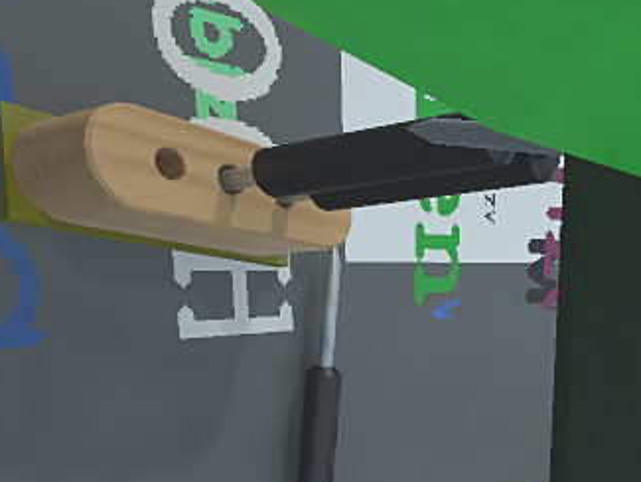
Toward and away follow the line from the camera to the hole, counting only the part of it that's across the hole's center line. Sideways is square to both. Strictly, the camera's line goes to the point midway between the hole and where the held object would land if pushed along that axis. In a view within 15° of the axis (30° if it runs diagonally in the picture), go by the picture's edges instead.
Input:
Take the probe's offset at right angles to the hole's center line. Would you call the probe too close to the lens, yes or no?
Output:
No
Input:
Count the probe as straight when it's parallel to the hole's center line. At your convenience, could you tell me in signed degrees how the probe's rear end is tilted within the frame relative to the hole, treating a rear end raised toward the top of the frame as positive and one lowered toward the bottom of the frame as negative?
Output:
-10°
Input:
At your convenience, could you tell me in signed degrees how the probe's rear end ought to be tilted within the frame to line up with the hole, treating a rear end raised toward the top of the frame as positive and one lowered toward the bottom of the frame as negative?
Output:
+10°
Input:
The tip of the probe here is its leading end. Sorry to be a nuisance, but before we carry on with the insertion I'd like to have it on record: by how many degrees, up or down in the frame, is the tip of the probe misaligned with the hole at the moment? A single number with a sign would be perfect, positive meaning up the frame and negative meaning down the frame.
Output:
+10°
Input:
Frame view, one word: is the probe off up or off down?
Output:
down
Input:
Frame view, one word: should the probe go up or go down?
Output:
up
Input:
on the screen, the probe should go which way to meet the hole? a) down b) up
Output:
b
